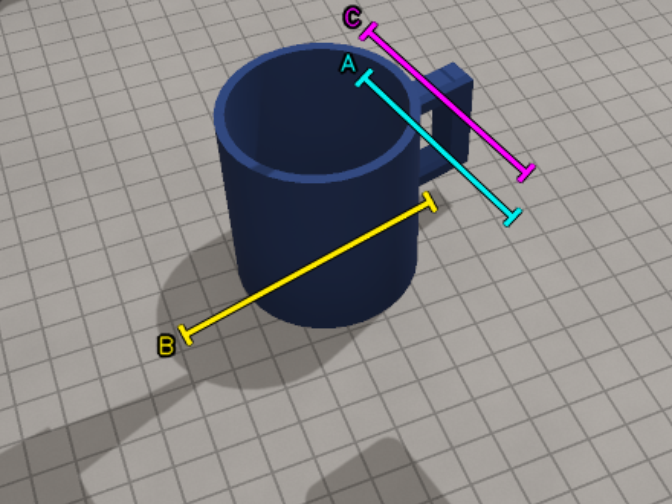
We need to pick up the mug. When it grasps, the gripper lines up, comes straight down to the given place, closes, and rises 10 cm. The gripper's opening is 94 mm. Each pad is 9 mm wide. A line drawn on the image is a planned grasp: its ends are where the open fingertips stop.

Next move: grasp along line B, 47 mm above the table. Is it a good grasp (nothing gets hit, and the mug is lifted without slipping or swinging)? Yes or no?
No
